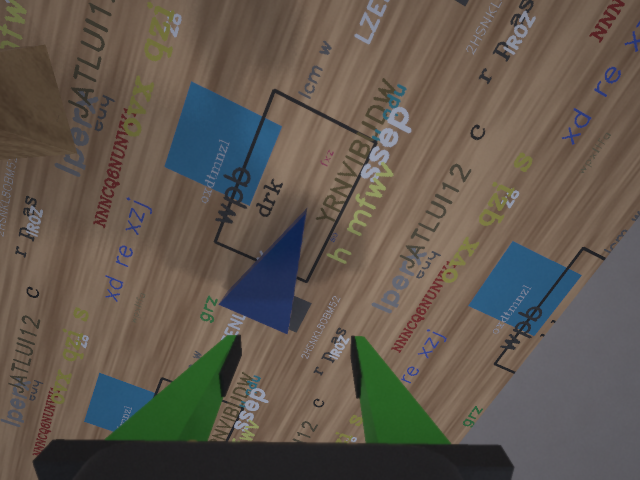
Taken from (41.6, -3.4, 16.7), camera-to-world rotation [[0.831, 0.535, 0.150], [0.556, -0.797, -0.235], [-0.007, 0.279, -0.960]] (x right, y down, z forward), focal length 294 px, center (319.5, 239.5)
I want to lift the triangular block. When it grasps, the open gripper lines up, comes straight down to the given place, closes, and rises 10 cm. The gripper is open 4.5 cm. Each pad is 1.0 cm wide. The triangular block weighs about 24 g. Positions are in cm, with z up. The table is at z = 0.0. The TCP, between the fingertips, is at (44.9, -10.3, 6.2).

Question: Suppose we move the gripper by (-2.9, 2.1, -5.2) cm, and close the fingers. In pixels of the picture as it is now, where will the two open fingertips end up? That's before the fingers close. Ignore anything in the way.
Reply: (239, 234) and (321, 235)

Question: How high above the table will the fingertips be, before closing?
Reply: 1.0 cm

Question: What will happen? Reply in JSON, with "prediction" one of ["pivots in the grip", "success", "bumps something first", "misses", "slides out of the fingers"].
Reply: {"prediction": "success"}

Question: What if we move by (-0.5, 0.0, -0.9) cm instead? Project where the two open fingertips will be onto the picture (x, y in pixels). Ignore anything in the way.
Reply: (236, 326) and (339, 327)
